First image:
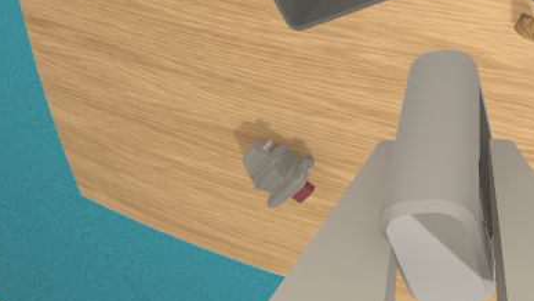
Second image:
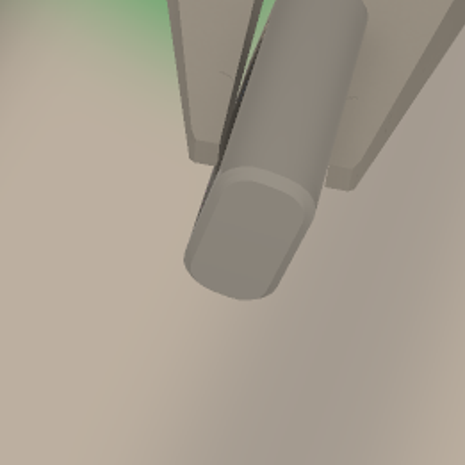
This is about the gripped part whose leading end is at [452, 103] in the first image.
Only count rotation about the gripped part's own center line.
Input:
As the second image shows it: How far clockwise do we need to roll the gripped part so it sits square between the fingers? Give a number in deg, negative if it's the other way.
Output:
-12
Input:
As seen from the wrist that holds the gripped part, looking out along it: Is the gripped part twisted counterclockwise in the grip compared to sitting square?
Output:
yes
